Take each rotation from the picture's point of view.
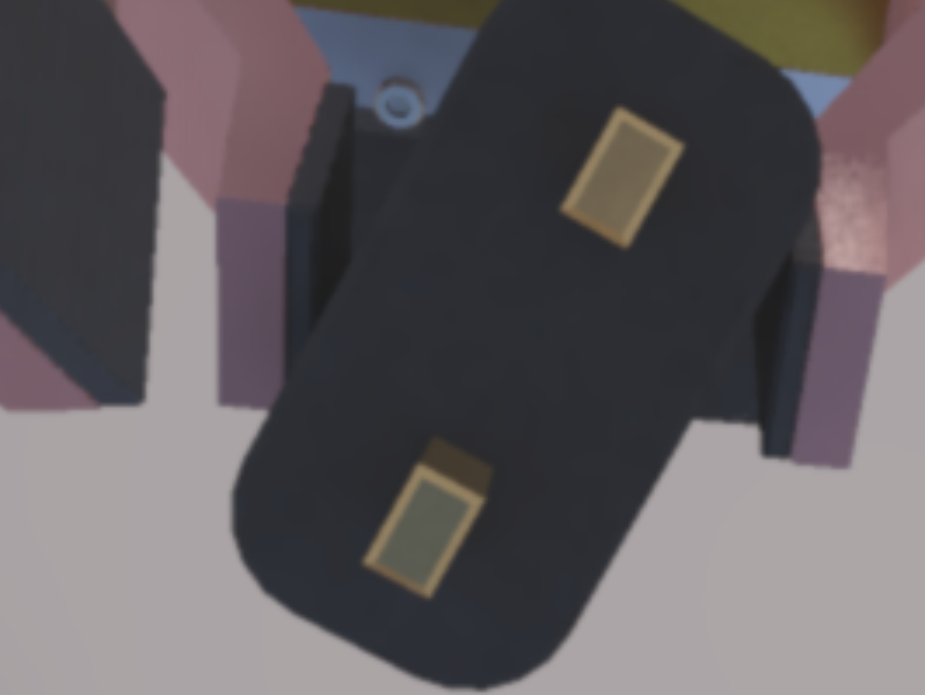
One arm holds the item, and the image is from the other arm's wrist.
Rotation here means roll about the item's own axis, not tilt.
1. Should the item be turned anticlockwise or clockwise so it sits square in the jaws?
anticlockwise

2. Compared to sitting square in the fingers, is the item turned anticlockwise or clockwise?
clockwise
